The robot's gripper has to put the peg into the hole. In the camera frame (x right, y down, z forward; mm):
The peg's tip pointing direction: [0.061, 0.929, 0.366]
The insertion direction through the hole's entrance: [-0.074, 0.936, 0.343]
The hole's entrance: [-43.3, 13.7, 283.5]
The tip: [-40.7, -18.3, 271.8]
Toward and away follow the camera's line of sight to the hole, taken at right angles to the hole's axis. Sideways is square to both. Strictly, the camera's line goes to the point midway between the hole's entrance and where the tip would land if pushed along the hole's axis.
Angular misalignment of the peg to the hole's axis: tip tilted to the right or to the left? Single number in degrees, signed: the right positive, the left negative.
8
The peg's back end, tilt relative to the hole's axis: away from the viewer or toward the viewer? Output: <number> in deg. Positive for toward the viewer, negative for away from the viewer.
0
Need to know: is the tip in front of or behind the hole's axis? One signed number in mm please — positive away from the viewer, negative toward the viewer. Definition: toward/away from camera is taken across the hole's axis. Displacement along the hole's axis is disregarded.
0.1
